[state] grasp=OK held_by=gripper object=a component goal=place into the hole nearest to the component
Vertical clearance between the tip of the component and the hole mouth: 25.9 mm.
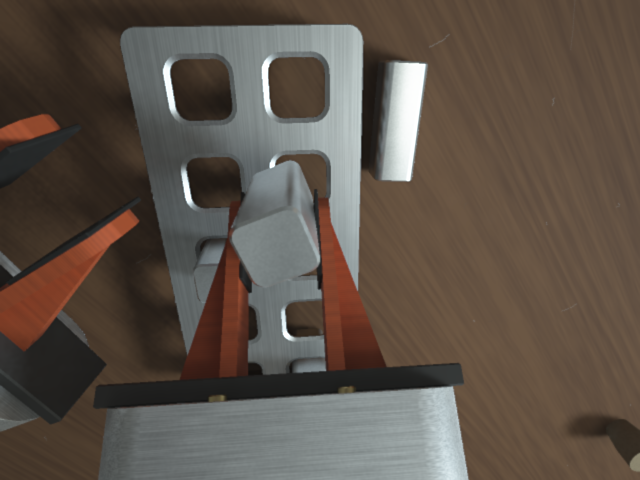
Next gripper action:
Turn the component 20 degrees clockwise, as seen from its rear end. Move the component 0.008 m right and 0.003 m down in the image. Then guide it straight in.
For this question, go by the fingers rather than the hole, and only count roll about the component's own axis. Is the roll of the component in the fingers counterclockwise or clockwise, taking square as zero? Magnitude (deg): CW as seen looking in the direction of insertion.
20 degrees counterclockwise
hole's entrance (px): [301, 180]
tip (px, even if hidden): [282, 190]
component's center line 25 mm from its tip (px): [279, 211]
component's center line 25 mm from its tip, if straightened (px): [281, 212]
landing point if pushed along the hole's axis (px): [283, 173]
